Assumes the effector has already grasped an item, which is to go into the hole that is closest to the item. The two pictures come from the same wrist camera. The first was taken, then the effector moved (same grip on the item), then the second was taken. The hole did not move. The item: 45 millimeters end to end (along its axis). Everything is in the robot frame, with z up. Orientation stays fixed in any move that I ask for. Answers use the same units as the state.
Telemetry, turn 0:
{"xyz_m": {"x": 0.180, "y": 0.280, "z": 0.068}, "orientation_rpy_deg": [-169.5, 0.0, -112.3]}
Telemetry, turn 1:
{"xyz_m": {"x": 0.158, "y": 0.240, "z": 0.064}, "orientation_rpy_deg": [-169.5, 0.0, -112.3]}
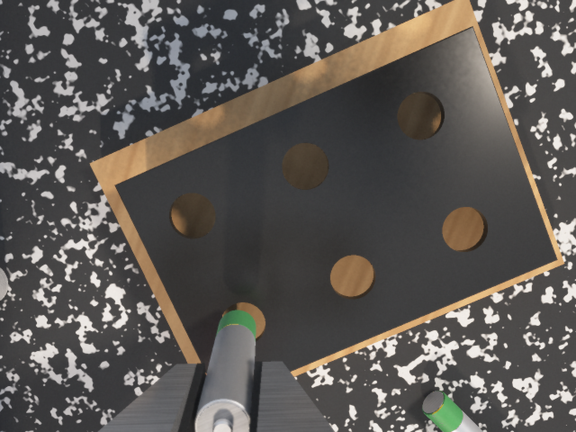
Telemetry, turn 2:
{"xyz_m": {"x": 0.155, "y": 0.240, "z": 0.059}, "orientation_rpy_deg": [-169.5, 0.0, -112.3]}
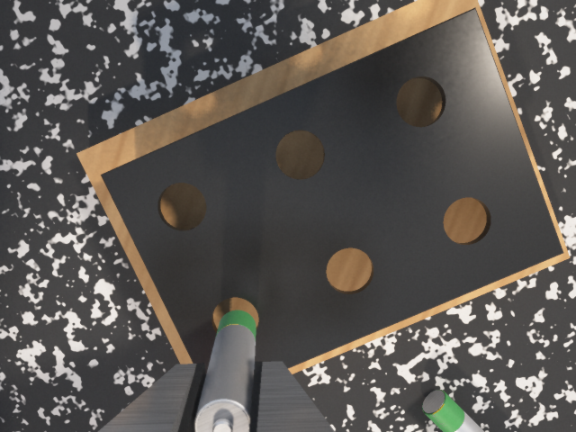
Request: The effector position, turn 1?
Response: {"x": 0.158, "y": 0.240, "z": 0.064}
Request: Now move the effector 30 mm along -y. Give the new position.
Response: {"x": 0.155, "y": 0.210, "z": 0.059}
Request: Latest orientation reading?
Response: [-169.5, 0.0, -112.3]
